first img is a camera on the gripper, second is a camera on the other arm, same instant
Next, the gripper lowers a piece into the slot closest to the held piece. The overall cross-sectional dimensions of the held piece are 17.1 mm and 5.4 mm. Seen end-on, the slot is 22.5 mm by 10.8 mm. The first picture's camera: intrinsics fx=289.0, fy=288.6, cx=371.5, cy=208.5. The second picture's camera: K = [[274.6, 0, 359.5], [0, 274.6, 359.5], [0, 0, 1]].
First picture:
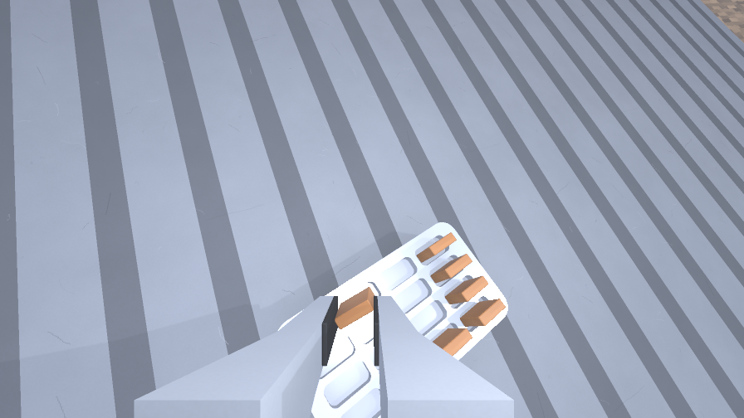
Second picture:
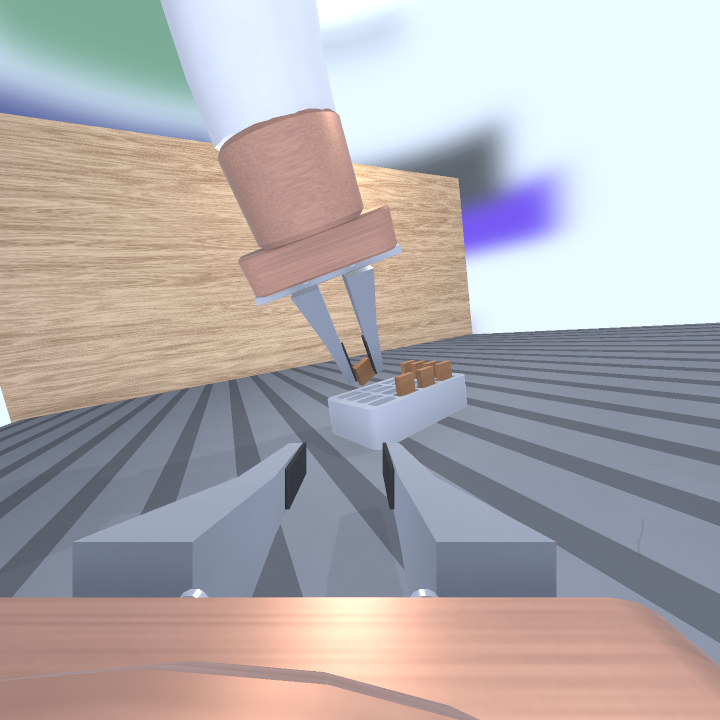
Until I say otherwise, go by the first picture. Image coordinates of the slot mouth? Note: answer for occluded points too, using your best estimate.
(360,299)
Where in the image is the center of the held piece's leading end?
(357,299)
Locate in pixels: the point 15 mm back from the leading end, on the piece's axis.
(354,310)
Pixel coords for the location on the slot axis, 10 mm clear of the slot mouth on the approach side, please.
(364,297)
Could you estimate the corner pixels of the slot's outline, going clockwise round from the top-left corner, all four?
(337,302), (372,279), (383,296), (348,321)
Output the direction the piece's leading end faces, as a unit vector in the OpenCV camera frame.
[0.03, -0.02, 1.00]
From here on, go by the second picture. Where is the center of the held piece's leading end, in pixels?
(367,379)
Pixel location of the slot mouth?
(371,387)
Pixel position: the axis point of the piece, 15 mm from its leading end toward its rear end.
(362,367)
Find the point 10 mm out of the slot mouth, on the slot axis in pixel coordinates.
(370,377)
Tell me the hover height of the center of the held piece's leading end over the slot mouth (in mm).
8.0 mm
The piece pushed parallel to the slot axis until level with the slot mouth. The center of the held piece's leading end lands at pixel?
(368,388)
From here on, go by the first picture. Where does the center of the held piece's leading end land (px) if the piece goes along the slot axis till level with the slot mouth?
(354,300)
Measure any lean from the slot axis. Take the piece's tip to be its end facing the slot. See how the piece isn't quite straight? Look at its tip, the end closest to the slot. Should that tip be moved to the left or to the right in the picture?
Left
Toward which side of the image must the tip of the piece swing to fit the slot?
Left
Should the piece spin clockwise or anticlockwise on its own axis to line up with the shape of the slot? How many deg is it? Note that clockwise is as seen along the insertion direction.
Anticlockwise, 0.9°
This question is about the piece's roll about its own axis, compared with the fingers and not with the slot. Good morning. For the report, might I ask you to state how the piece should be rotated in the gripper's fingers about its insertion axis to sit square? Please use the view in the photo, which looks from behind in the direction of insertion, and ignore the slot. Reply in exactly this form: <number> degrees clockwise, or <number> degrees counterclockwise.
31.0 degrees clockwise
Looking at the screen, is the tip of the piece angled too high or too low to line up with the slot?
Too high
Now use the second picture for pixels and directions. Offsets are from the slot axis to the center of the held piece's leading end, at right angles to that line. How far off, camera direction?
0.9 mm too close to the camera.
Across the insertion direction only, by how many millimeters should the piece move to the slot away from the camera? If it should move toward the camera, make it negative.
+0.9 mm
